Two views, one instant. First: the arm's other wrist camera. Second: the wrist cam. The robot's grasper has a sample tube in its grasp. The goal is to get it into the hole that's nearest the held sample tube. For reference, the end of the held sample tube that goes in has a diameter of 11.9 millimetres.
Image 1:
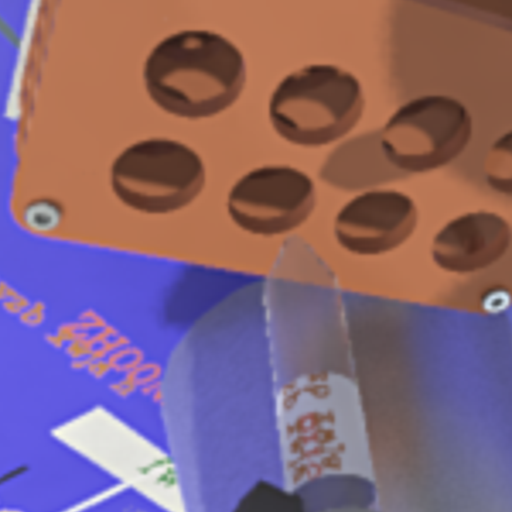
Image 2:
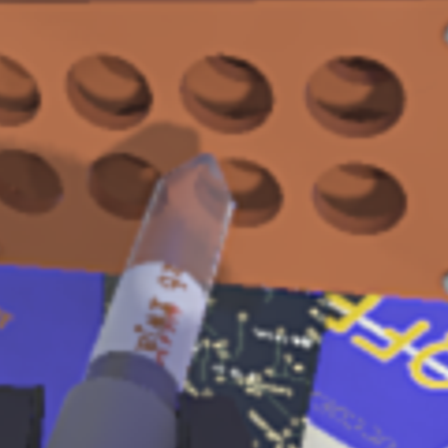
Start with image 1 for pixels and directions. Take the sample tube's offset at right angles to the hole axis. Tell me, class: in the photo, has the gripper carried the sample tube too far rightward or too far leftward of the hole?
It has carried it too far rightward.
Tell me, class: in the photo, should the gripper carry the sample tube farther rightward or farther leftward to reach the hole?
It should carry it farther leftward.
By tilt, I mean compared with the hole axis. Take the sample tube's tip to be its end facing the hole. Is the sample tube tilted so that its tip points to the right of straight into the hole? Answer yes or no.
yes
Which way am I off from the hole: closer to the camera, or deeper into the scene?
Closer to the camera.
